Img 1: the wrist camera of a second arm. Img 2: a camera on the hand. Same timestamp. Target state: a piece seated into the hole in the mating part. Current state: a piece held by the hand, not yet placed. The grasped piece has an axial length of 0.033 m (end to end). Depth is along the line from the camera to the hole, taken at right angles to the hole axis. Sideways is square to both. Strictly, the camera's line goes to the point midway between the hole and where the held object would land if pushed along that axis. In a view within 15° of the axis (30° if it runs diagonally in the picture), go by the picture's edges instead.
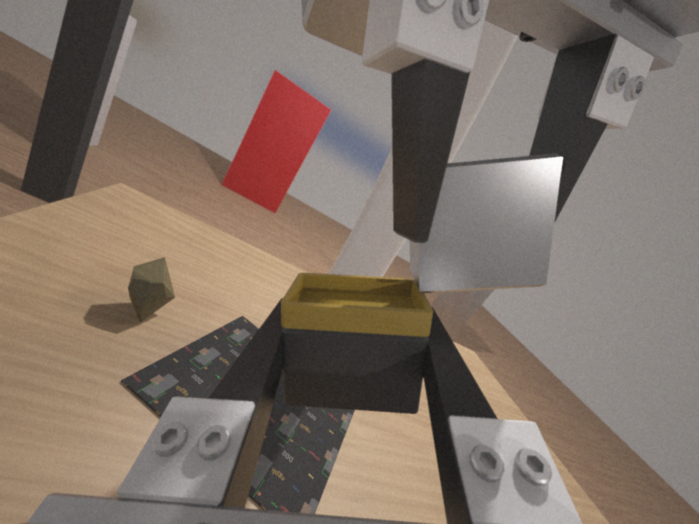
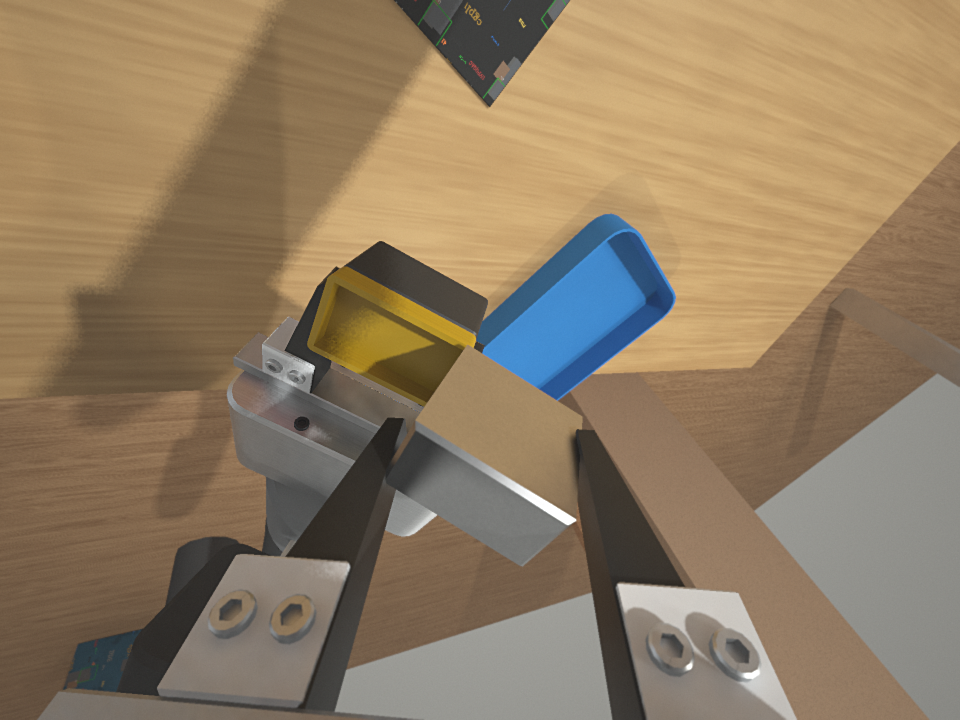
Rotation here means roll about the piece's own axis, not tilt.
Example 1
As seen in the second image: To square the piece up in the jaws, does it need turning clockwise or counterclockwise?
counterclockwise
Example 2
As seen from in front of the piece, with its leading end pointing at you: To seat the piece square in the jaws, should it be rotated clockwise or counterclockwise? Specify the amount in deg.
clockwise, 27°
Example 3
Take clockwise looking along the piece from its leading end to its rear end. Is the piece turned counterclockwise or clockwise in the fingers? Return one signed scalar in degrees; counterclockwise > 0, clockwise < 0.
27
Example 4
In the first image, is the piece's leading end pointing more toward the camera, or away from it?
away
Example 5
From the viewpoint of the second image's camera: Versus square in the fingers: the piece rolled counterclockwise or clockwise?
clockwise
